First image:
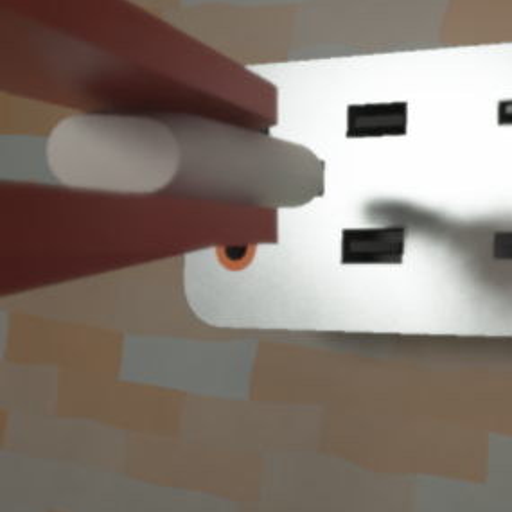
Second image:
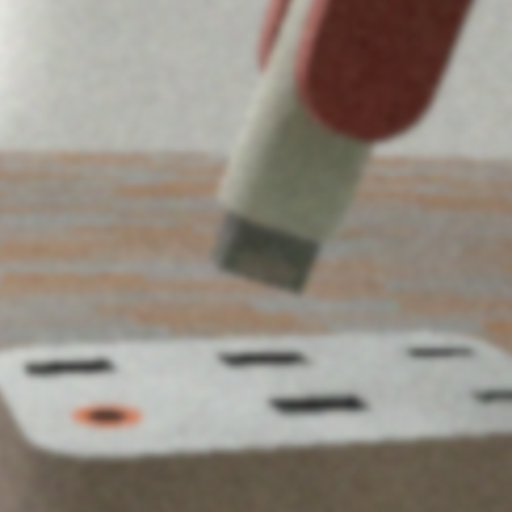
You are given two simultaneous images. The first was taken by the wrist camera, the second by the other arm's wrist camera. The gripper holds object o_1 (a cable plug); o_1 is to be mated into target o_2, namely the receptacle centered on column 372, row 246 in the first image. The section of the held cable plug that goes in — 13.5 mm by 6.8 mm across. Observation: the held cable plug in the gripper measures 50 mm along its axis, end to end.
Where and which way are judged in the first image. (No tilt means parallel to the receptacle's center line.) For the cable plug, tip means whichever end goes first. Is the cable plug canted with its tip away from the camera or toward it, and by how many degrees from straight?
Tip away from the camera, 17.6°

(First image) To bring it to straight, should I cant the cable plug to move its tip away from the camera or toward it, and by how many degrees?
Tip toward the camera, 17.6°

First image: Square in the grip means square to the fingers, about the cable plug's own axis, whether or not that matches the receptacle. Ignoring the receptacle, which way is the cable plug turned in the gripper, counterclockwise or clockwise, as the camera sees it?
It's turned clockwise in the gripper.

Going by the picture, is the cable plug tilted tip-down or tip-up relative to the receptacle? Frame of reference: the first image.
tip-up

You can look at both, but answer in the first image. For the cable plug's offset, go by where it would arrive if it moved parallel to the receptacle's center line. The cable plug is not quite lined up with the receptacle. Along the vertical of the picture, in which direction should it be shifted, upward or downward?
Downward

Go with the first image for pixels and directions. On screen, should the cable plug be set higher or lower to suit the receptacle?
lower

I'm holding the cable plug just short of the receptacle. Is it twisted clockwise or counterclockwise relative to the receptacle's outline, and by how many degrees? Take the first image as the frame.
Clockwise, 2.9 degrees.

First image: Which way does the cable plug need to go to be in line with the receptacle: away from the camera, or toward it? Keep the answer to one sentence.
It needs to go toward the camera.

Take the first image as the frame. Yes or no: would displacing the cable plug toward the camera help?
Yes
